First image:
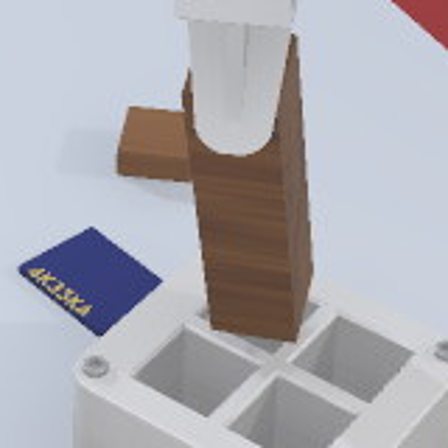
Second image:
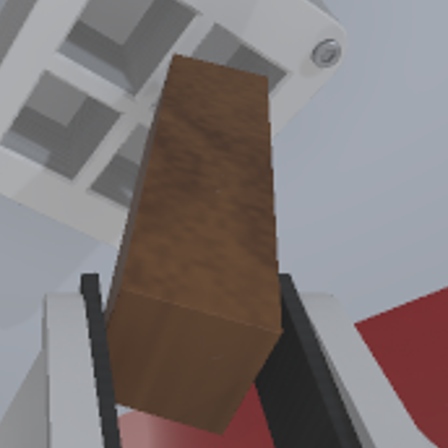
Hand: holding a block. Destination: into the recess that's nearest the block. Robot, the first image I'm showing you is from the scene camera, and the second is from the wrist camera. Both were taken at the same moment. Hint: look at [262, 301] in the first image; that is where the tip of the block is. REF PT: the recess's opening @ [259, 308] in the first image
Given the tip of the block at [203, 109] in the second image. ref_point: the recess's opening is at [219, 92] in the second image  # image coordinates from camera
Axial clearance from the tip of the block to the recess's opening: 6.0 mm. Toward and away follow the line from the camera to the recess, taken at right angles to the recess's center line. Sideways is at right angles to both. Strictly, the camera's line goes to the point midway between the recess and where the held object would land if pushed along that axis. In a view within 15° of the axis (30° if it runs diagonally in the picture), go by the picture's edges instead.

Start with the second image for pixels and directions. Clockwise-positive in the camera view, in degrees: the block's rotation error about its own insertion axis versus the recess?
-21°
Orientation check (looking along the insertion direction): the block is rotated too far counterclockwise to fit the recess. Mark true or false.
True
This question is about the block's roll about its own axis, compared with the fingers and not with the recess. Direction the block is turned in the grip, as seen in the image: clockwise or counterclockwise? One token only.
clockwise
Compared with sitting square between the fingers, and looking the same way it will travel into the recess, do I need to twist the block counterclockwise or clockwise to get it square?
counterclockwise
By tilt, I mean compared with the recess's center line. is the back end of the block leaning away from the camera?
no
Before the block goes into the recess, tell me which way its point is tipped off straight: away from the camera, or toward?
Away
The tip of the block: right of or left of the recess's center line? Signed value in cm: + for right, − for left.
-0.42
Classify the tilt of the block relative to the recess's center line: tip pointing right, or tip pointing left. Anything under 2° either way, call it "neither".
right
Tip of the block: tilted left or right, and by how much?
Right by 10°
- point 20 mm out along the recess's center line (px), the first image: [264, 238]
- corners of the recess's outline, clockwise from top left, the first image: [197, 313], [247, 267], [320, 303], [272, 351]
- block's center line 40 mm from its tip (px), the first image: [252, 189]
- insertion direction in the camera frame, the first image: [-0.04, 0.86, 0.50]
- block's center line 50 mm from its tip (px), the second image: [189, 238]
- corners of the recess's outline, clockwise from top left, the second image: [216, 28], [288, 75], [223, 148], [153, 108]
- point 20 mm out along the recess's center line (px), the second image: [241, 142]
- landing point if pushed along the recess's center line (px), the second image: [198, 95]
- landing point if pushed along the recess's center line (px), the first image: [261, 321]
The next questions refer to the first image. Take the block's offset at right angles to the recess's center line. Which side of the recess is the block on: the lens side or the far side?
the lens side
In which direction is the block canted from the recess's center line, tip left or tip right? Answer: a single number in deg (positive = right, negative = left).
+6
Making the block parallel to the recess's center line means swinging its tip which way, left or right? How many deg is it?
left, 6°
